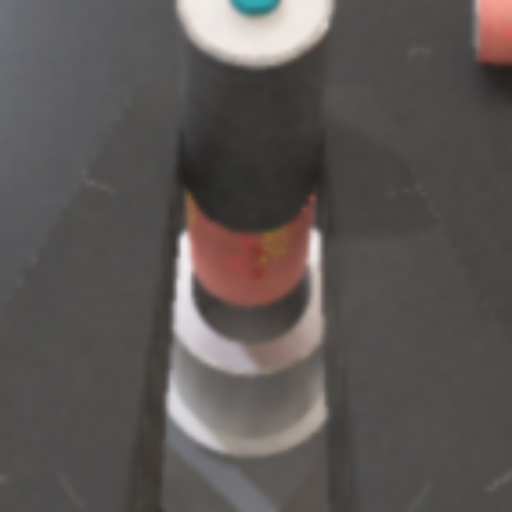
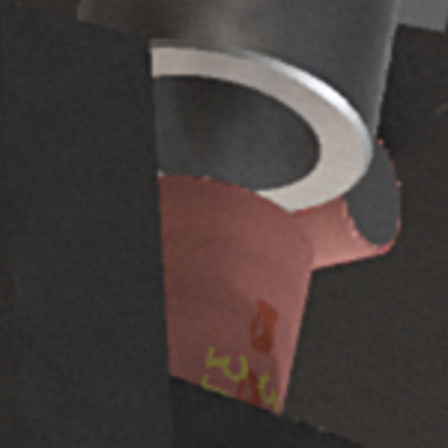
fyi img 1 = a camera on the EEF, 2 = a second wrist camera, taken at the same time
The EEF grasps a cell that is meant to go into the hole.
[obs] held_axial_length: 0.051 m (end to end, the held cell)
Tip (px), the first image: (249, 246)
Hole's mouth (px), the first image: (251, 282)
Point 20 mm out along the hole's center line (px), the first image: (253, 197)
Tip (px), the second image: (210, 228)
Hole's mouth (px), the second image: (213, 135)
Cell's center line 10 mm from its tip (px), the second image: (178, 363)
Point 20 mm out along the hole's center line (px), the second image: (154, 407)
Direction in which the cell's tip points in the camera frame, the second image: [0.20, -0.91, 0.35]
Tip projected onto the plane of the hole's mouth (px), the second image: (227, 144)
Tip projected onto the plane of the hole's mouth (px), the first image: (248, 272)

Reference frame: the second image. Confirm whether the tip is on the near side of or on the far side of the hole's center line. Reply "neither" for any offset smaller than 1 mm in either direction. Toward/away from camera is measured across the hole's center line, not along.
neither

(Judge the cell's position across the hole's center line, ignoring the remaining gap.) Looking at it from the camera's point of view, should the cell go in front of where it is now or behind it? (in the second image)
front

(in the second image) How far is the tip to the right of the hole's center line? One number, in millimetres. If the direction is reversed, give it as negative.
+1.1

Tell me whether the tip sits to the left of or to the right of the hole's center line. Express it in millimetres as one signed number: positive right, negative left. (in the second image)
+1.1

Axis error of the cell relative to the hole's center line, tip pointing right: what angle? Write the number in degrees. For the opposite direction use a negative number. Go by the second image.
+1
